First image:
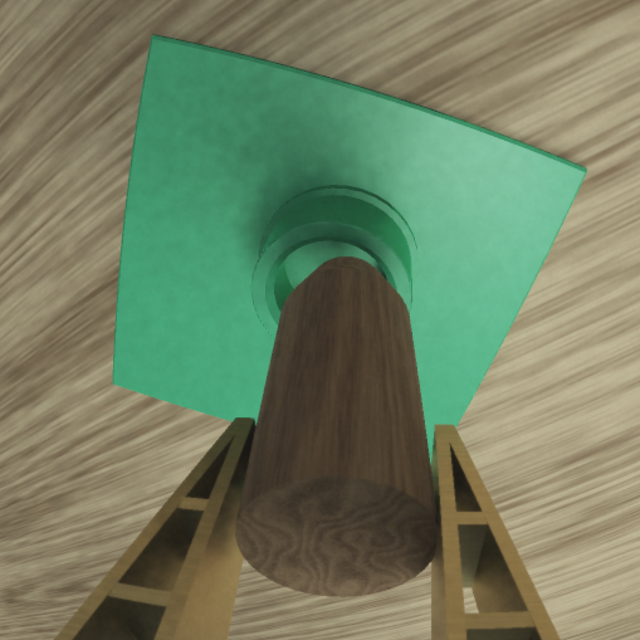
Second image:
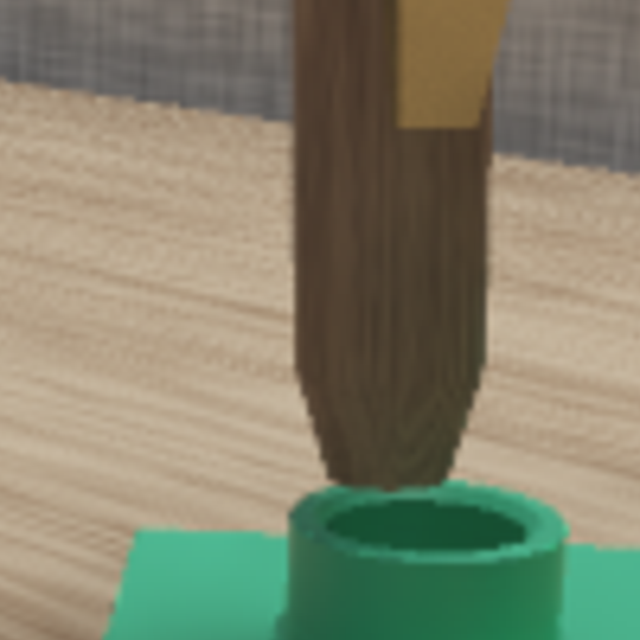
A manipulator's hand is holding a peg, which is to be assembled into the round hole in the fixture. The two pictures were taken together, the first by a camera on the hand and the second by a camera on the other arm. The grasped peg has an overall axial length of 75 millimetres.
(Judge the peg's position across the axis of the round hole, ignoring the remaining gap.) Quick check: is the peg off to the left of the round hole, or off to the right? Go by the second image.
It's off to the left.
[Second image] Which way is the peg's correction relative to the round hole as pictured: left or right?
Right
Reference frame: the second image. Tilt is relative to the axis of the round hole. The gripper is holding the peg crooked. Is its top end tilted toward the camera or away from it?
away
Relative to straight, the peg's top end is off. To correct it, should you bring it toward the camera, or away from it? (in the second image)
toward
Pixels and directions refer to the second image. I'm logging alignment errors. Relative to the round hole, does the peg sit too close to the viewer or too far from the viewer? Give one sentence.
It sits too far from the viewer.
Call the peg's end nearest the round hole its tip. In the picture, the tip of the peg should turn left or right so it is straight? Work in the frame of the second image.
left
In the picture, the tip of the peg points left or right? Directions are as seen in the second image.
right
